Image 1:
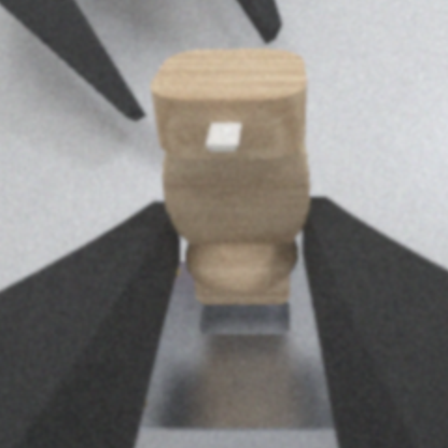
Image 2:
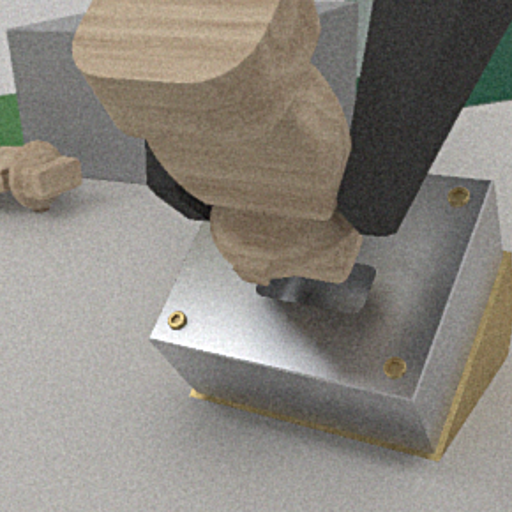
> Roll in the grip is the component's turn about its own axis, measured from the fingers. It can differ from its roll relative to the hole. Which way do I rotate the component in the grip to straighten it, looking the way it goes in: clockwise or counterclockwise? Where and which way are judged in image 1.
counterclockwise

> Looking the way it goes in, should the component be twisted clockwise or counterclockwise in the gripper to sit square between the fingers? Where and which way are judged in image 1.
It should be twisted counterclockwise in the gripper.

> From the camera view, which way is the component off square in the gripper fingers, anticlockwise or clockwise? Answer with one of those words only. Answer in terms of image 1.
clockwise
